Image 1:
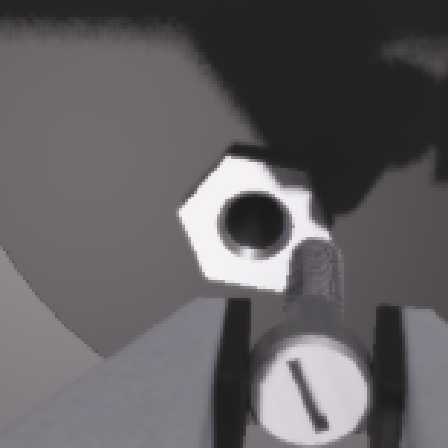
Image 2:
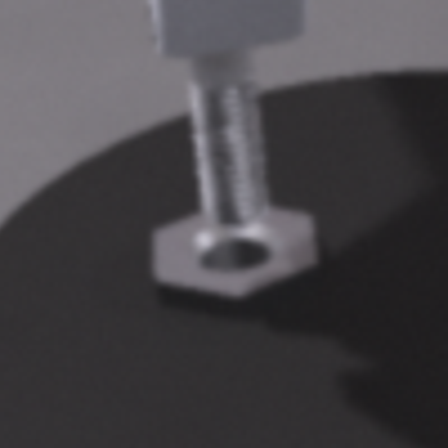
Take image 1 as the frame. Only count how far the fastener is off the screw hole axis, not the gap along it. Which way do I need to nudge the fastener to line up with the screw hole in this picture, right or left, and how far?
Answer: Left, 7.0 mm
